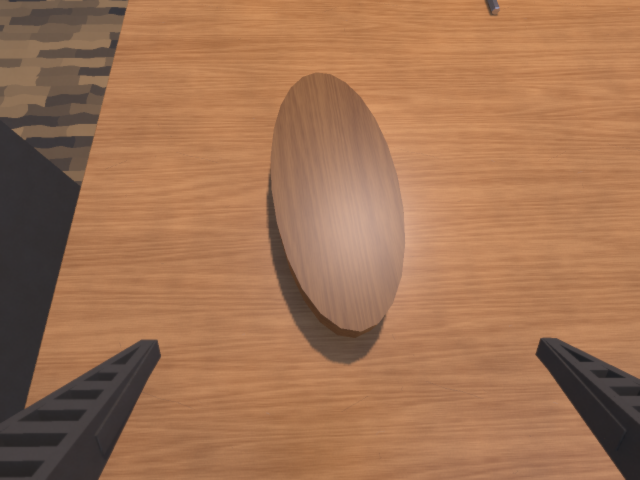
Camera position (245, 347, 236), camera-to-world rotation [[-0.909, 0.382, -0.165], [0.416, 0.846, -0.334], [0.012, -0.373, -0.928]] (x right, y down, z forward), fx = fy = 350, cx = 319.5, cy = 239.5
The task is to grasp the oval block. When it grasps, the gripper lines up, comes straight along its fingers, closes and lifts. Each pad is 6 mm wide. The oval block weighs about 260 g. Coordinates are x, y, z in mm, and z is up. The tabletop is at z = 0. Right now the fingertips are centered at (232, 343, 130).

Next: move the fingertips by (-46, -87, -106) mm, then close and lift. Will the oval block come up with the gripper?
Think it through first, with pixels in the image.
Open fingertips: (258, 208) and (420, 208)
Their height above the table: 24 mm
Way in: clear.
The fingers overlap it by 16 mm from their tips.
Width at the pads: 84 mm
Once gripped, the pads press on it about 5° from head-on.
Weight: about 260 g
Center of mass: (333, 194)
The pads can hold that.
Answer: Yes

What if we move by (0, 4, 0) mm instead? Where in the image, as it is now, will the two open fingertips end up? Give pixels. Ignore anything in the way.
(162, 360) and (545, 358)

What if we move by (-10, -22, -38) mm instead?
(207, 295) and (470, 294)

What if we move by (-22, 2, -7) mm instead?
(240, 326) and (587, 325)
